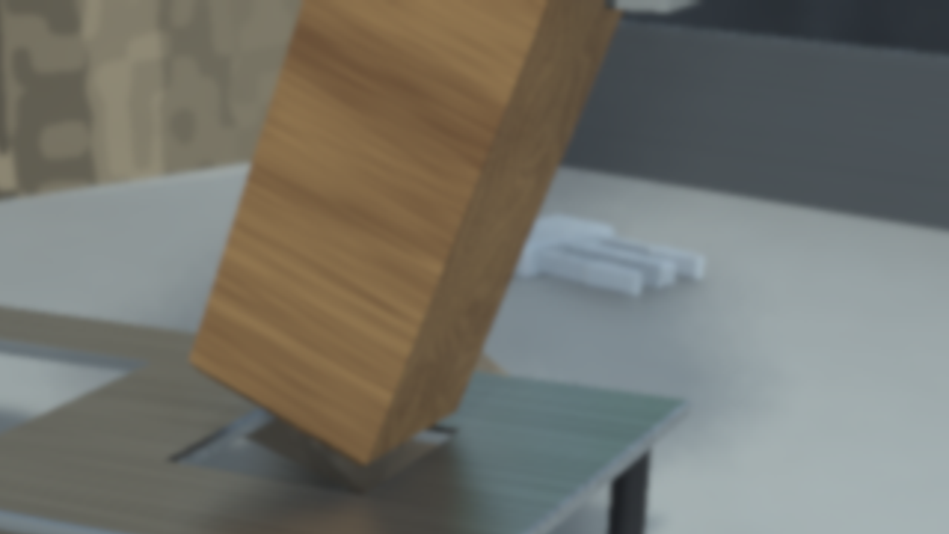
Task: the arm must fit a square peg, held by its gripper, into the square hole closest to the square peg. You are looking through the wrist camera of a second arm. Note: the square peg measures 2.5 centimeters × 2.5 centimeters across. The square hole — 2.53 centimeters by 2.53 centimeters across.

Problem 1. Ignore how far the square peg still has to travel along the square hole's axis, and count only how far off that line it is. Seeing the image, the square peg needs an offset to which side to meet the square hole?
The left
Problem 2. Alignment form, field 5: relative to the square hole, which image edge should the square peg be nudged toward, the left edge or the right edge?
Left edge
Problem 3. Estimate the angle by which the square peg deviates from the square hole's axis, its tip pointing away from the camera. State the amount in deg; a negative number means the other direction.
9
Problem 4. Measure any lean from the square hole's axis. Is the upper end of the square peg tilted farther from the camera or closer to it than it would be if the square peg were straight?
closer
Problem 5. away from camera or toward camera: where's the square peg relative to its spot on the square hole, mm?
away from camera, 2.4 mm
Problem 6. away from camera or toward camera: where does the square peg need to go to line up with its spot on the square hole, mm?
toward camera, 2.4 mm
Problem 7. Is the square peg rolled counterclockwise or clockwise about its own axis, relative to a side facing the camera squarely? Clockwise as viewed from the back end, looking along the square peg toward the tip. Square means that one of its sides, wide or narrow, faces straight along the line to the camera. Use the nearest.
Clockwise
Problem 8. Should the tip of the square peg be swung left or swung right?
It should be swung right.
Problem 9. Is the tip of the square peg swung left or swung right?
It's swung left.
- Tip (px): (323, 395)
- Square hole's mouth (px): (315, 444)
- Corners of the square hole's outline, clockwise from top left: (171, 459), (275, 402), (454, 429), (361, 491)
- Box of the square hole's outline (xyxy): [171, 402, 454, 491]
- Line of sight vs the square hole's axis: 72°
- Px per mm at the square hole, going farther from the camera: 2.6
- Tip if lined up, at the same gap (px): (315, 401)
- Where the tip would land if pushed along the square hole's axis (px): (323, 438)
